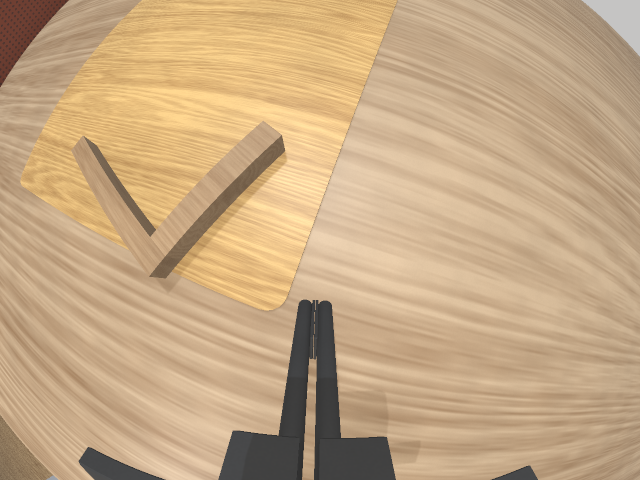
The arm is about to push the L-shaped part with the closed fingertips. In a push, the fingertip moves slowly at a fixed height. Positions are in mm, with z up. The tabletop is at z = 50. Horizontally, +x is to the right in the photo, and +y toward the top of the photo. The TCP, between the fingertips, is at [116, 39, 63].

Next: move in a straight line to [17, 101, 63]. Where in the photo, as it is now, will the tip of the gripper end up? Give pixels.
[148, 193]

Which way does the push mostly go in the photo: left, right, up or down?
left

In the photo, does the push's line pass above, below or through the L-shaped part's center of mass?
Through it

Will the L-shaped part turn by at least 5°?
No
